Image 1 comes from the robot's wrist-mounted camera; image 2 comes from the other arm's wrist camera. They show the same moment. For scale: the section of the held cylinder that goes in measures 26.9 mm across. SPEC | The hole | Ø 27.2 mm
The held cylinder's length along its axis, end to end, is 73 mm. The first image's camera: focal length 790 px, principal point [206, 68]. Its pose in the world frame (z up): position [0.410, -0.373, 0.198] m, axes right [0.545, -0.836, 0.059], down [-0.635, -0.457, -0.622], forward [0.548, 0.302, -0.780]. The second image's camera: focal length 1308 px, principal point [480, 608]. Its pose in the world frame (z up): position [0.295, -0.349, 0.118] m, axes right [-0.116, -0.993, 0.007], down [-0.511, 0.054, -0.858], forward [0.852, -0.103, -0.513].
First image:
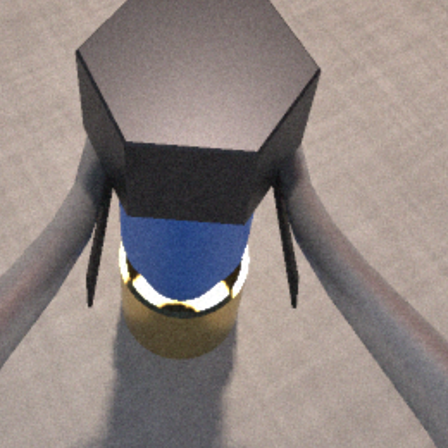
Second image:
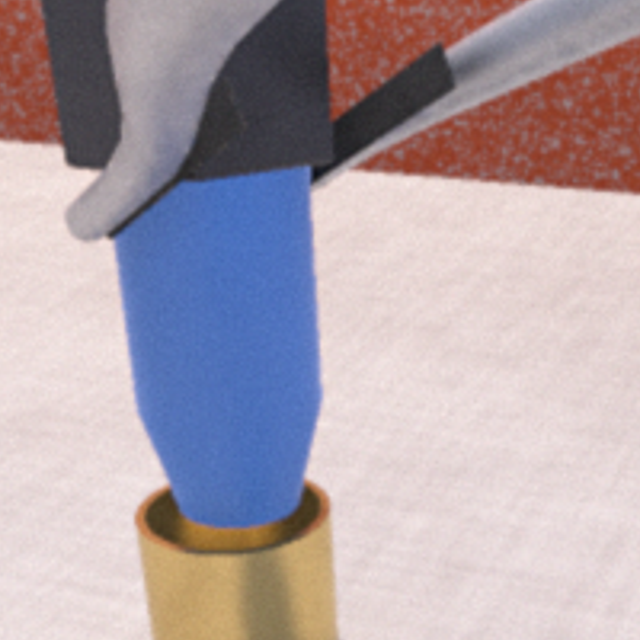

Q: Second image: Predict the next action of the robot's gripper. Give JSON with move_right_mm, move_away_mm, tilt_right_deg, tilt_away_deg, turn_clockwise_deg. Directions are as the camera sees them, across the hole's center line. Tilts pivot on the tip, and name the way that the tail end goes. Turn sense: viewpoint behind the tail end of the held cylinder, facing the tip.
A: {"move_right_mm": -1.1, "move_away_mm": 3.2, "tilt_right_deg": 0, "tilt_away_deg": 0, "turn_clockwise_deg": 0}

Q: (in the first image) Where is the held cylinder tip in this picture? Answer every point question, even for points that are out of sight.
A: [182, 263]

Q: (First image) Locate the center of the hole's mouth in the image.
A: [184, 255]

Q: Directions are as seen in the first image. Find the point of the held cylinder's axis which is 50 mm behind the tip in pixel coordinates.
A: [191, 142]

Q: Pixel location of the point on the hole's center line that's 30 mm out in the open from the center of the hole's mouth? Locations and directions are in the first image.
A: [189, 190]

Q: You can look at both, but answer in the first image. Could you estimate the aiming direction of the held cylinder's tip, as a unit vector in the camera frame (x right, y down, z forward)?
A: [-0.06, 0.62, 0.78]

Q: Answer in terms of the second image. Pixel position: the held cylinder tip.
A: [240, 501]

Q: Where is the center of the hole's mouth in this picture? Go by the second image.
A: [233, 509]

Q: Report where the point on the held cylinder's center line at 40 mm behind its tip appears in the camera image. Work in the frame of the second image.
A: [214, 237]

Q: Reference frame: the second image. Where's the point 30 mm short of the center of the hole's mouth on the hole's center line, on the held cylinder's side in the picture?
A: [215, 321]

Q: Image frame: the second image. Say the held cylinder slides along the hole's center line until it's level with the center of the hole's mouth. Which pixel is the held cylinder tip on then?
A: [241, 517]

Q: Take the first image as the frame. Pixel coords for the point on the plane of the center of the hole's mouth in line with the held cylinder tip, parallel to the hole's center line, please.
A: [181, 268]
